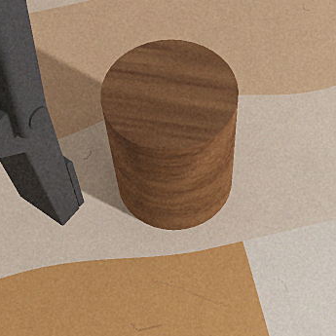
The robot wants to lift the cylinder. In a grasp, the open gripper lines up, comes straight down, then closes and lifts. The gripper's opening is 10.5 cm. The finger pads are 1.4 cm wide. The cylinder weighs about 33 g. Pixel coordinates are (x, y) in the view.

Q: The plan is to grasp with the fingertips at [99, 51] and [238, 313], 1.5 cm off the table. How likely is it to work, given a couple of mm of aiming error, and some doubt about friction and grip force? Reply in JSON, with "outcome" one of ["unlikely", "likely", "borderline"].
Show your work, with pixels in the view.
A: Way in: clear.
The fingers overlap it by 3.3 cm from their tips.
Width at the pads: 3.7 cm
Once gripped, the pads press on it head-on.
Weight: about 33 g
Center of mass: [172, 139], 0.6 cm horizontally from the middle of where it's gripped
The pads can hold that.
Answer: {"outcome": "likely"}
